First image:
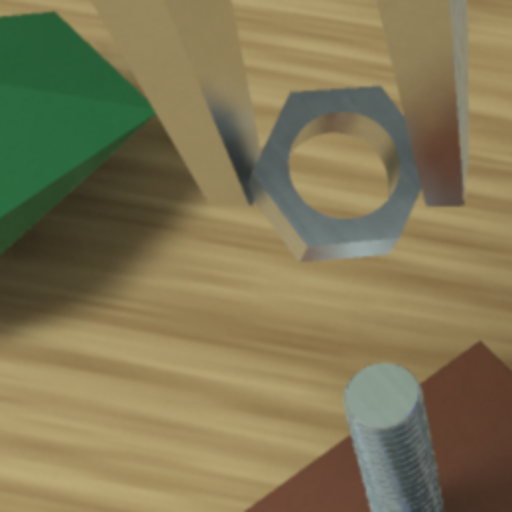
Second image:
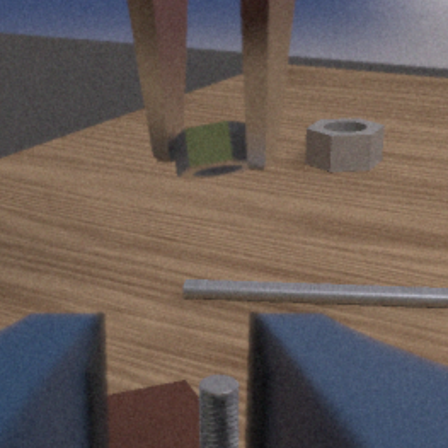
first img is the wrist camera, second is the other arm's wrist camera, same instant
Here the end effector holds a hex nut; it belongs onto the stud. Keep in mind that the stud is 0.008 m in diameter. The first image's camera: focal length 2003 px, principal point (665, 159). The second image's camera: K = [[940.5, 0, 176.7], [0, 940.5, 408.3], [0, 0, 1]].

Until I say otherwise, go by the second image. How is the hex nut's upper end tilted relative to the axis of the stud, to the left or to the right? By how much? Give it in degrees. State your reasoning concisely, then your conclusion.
Bottom at (218, 170)
10 mm back along its center line: (210, 113)
If it were straight, that would be at (217, 112)
The difference has a component of 7.0 px to the left
At about 5.79 px/mm, that's 7.0 / 5.79 = 1.2 mm
Its upper end leans asin(1.2 / 10) = 7° that way, so its bottom points to the right
So: left, 7°

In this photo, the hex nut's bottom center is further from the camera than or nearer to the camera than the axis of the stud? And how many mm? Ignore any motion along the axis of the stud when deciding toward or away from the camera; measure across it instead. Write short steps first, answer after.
The second image: bottom at (218, 170), stud at (218, 383)
The first image: bottom at (335, 184), stud at (382, 394)
Let g be the gap along the axis, d the offset away from the second image's camera, and s the offset to the right in the second image
s ≈ 0.3 mm
In the second image it looks 37.4 mm out along the axis: 0.88 g + 0.48 d = 37.4
In the first image it looks 18.0 mm out along the axis: 0.52 g - 0.85 d - 0.07 s = 18.0
Solving: g = 40.5 mm, d = 3.6 mm
So: further, 3.6 mm

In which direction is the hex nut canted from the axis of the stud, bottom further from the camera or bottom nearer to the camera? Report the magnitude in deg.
nearer, 26°
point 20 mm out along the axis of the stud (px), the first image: (357, 285)
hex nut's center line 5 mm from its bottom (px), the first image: (342, 170)
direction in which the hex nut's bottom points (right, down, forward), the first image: [-0.26, 0.24, 0.93]
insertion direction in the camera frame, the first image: [0.00, 0.60, 0.80]
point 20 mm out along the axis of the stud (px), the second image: (217, 287)
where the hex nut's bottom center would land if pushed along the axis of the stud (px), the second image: (220, 374)
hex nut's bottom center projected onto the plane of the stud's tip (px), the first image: (388, 423)

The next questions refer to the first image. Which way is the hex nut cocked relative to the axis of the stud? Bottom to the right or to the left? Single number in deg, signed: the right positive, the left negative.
-9

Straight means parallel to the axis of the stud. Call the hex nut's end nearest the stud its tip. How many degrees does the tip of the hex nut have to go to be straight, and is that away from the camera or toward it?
25°, toward the camera

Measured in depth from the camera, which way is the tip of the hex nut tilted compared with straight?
Away from the camera
